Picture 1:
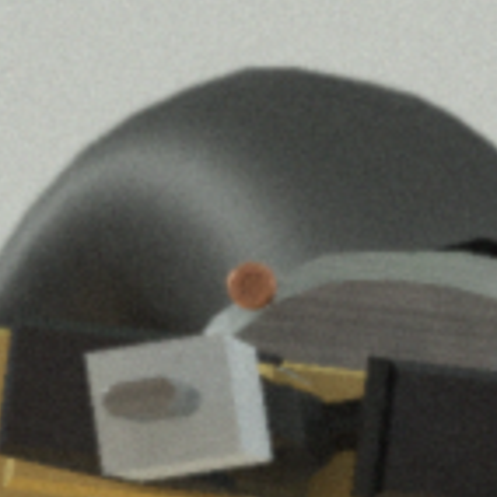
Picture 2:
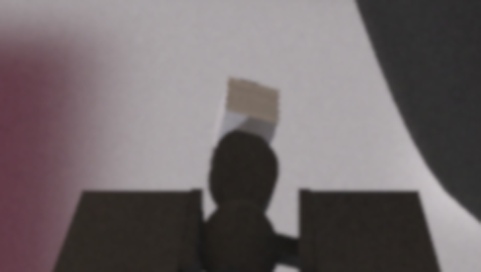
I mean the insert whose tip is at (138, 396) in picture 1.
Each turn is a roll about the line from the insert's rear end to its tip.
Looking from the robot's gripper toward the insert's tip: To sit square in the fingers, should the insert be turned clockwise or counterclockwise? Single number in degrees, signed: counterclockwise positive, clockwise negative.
16

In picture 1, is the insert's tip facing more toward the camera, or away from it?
Toward

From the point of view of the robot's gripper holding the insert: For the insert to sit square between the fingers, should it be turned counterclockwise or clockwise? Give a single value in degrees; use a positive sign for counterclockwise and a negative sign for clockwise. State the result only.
16

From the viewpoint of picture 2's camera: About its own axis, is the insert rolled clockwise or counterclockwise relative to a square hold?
Clockwise
